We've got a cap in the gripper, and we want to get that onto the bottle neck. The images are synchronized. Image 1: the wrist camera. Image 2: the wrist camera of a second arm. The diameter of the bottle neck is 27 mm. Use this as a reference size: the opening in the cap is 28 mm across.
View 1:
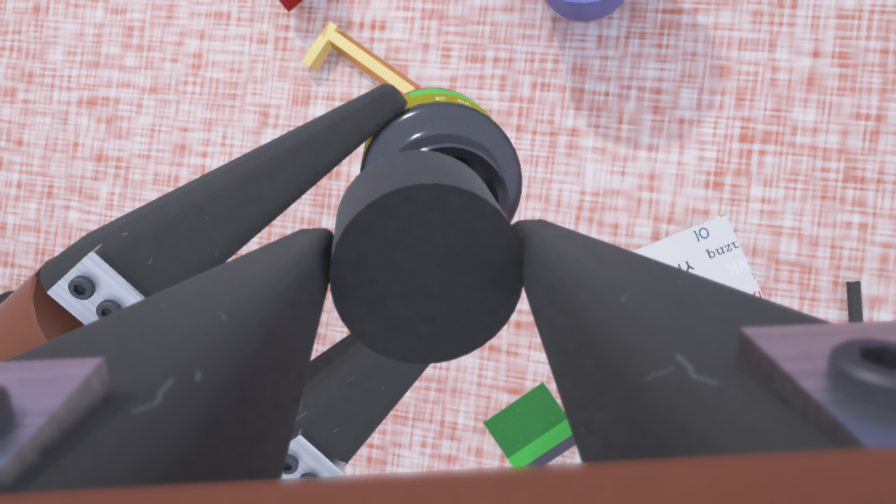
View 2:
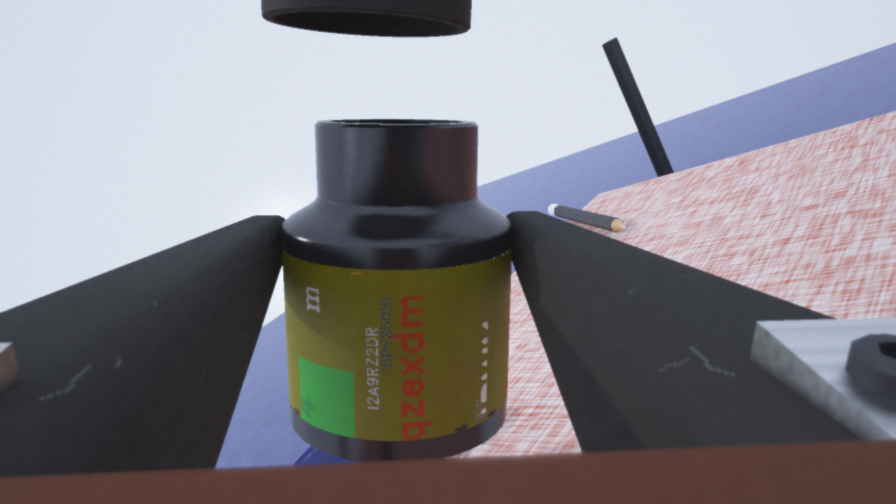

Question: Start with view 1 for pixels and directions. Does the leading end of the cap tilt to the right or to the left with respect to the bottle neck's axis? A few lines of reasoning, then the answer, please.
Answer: Leading end at [417, 229]
20 mm back along its center line: [426, 269]
If it were straight, that would be at [422, 267]
The difference has a component of 4.0 px to the right
At about 6.1 px/mm, that's 4.0 / 6.1 = 0.7 mm
Its rear end leans asin(0.7 / 20) = 2° that way, so its leading end points to the left
Answer: Left

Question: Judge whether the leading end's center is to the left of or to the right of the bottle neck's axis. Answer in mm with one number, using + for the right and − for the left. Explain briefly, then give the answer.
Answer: Leading end at [417, 229], bottle neck at [447, 206]
Gap along the axis ≈ 14.4 mm
Pushed straight on, it lands at [414, 208]
Its miss has a component of 32.8 px to the left
Scale that way ≈ 4.7 px/mm
Offset = 32.8 / 4.7 = 7.0 mm
Answer: -7.0

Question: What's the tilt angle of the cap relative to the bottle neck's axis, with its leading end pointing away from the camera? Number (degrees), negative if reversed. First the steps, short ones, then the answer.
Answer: If it were straight, the cap would be seen about 18° from end-on
It's seen about 20° from end-on
Its rear end leans 20 - 18 = 2° further from the camera, so its leading end points nearer to the camera
Answer: -2
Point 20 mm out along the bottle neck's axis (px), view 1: [456, 236]
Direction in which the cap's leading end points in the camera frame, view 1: [-0.12, -0.36, 0.93]
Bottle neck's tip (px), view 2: [397, 121]
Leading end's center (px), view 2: [367, 25]
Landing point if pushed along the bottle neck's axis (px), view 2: [369, 122]

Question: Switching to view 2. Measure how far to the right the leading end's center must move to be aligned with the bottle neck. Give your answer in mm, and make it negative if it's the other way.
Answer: 4.4

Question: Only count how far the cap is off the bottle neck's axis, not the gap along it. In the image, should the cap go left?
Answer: No

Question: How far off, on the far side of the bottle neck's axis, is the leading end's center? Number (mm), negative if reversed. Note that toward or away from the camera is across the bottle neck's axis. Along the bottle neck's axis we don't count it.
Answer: -5.5

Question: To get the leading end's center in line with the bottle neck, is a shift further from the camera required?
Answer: Yes
